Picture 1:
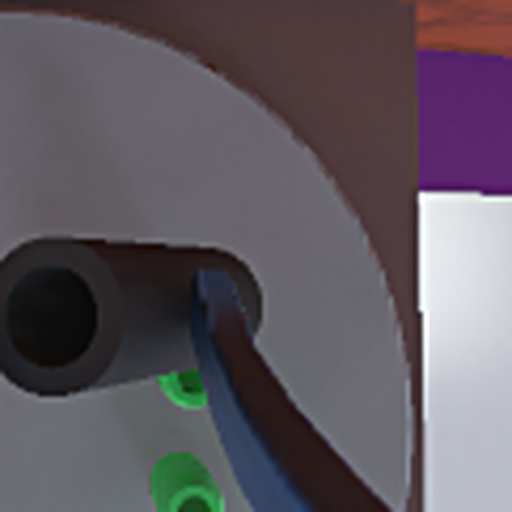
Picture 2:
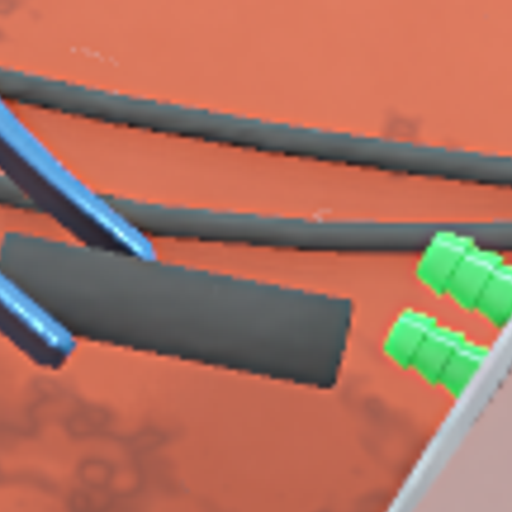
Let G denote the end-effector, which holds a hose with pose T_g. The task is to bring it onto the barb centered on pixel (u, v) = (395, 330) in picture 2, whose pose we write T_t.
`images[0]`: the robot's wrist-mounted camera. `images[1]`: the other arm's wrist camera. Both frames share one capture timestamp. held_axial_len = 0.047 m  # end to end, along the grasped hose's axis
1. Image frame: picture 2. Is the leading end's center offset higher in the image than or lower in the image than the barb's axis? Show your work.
Leading end at (342, 345), barb at (395, 330)
Gap along the axis ≈ 5.8 mm
Pushed straight on, it lands at (380, 367)
Its miss has a component of 39.5 px down in the image
Scale that way ≈ 7.87 px/mm
Offset = 39.5 / 7.87 = 5.0 mm
Answer: Lower

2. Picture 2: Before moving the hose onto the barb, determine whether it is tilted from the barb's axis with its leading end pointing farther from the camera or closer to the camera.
Farther

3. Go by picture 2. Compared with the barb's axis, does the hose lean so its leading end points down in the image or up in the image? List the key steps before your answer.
Leading end at (342, 345)
30 mm back along its center line: (123, 301)
If it were straight, that would be at (156, 238)
The difference has a component of 68.3 px down in the image
At about 7.44 px/mm, that's 68.3 / 7.44 = 9.2 mm
Its back end leans asin(9.2 / 30) = 18° that way, so its leading end points up in the image
Answer: Up

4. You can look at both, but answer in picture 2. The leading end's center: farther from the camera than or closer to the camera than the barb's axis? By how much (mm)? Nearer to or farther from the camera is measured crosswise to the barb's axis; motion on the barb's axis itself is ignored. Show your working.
Leading end at (342, 345), barb at (395, 330)
Gap along the axis ≈ 5.8 mm
Pushed straight on, it lands at (380, 367)
Its miss has a component of 6.3 px farther from the camera
Scale that way ≈ 0.95 px/mm
Offset = 6.3 / 0.95 = 6.6 mm
Answer: 6.6 mm farther
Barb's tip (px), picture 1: (195, 377)
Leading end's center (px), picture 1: (208, 305)
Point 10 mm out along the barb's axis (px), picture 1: (205, 390)
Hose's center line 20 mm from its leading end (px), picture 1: (153, 309)
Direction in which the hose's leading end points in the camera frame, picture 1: [0.35, 0.21, 0.91]
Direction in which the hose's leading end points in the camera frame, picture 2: [0.97, 0.22, -0.09]
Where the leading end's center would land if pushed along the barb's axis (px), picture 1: (202, 301)

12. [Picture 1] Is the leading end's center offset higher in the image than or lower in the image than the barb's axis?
Higher

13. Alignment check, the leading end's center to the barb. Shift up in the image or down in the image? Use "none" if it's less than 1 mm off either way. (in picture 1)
Down
